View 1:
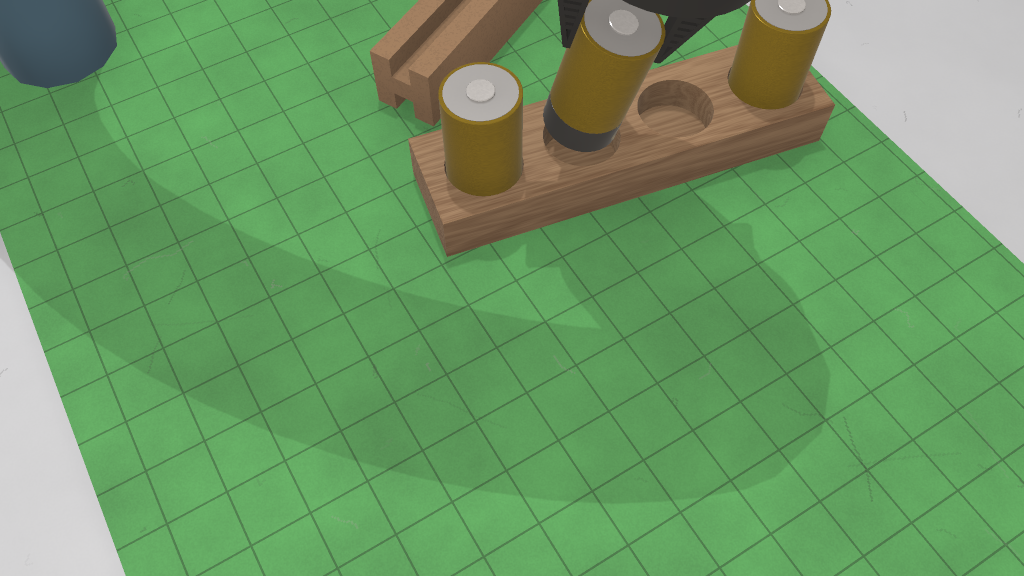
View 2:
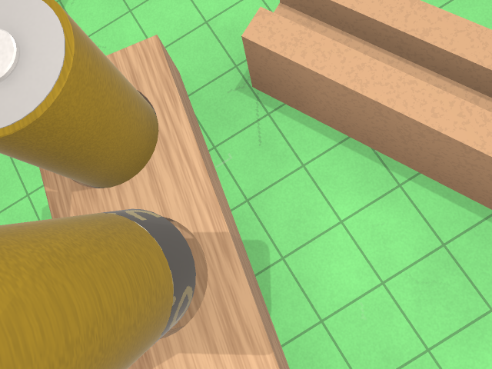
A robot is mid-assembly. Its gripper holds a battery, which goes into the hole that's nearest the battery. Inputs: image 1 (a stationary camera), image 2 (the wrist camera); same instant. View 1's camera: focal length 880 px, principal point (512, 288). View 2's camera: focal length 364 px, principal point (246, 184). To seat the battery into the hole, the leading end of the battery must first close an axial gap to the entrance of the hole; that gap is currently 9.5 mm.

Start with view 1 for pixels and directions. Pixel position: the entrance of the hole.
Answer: (581, 135)
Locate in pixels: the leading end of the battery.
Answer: (580, 120)
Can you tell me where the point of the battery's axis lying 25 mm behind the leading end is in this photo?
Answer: (596, 84)
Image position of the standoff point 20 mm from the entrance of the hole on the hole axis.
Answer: (584, 103)
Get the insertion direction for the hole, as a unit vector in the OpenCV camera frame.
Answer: [0.00, 0.52, 0.86]
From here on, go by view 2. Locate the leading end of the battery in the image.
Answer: (135, 272)
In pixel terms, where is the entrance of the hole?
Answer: (148, 276)
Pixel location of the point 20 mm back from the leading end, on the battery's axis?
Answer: (85, 295)
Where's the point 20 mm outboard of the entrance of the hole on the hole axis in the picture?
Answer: (115, 280)
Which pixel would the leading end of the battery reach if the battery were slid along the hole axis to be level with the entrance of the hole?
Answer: (149, 271)
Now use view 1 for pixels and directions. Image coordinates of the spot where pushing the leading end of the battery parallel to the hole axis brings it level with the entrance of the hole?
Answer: (578, 134)
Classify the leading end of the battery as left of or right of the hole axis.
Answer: Left
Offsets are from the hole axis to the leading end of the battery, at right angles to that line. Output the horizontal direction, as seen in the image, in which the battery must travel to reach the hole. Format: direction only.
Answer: right
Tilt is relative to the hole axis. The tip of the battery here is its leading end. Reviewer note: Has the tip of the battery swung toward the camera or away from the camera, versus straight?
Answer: The tip has swung 5° away from the camera.
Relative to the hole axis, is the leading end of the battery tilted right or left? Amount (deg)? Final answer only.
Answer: 12 degrees left
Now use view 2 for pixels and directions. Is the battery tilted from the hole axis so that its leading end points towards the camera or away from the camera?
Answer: Towards
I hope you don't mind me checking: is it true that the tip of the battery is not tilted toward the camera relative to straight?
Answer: No
